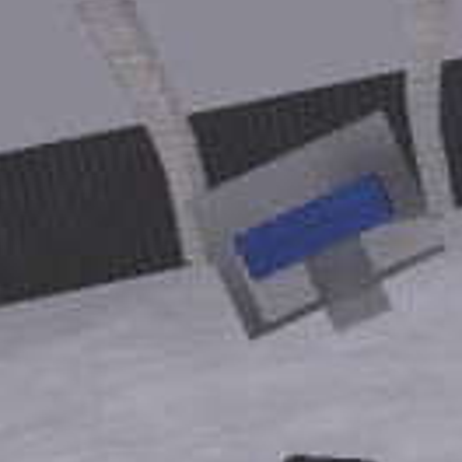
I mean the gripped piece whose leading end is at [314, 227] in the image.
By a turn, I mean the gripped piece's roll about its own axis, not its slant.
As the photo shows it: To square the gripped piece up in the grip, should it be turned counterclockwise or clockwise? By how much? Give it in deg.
clockwise, 13.7°
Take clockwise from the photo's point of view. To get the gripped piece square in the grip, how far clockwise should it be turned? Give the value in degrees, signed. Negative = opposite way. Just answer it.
13.7
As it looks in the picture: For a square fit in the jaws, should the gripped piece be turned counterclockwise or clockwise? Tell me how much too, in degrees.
clockwise, 13.7°
